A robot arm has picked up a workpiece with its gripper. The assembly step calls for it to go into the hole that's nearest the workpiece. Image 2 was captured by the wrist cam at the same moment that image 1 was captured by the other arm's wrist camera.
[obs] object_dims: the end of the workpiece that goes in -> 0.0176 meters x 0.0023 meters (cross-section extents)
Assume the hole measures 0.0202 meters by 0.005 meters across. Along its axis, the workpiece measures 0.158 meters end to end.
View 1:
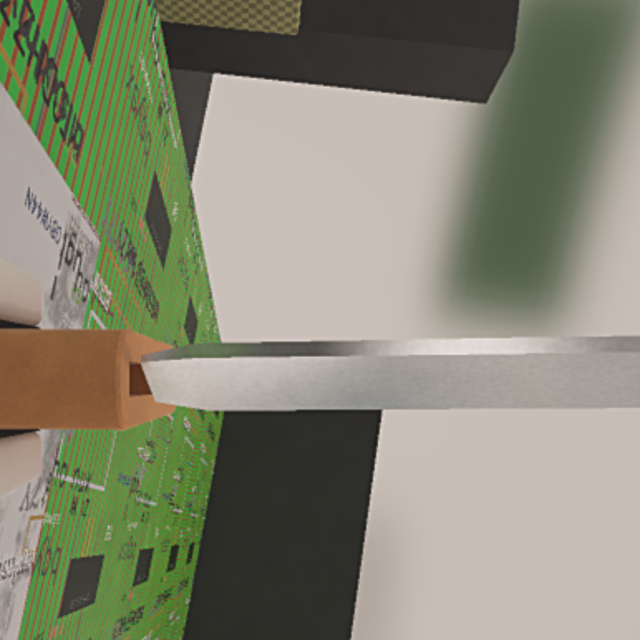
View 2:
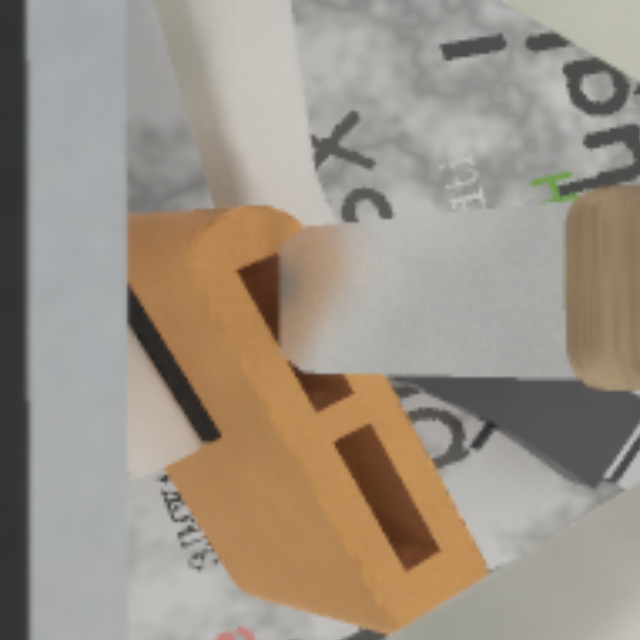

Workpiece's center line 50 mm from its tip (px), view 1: (506, 375)
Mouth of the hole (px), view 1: (141, 379)
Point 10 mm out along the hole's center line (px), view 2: (333, 335)
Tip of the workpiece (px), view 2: (284, 300)
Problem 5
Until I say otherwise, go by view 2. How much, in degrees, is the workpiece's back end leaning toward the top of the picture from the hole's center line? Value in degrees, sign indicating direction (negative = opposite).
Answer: 1.2
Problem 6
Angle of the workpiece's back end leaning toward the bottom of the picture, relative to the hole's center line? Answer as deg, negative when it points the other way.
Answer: -1.2
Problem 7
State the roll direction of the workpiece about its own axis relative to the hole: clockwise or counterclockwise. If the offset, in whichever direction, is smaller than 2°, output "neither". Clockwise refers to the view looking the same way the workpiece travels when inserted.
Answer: Clockwise
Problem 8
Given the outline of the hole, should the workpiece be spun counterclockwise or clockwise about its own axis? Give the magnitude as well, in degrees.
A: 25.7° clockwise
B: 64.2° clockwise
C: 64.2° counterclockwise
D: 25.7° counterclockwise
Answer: D
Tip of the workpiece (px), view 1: (148, 379)
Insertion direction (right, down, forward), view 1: [-0.99, 0.00, 0.10]
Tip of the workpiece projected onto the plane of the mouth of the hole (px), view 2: (278, 300)
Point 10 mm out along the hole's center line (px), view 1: (207, 379)
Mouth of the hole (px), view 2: (296, 333)
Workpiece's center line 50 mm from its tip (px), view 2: (496, 292)
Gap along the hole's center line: 1.8 mm
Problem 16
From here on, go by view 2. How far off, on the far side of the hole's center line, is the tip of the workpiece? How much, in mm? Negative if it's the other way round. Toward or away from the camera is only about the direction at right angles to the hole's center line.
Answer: -2.3
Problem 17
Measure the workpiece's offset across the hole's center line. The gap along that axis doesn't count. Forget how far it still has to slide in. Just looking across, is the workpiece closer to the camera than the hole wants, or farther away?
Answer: closer
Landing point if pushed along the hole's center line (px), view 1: (136, 379)
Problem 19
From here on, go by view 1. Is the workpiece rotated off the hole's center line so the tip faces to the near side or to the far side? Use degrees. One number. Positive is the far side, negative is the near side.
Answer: 0.9
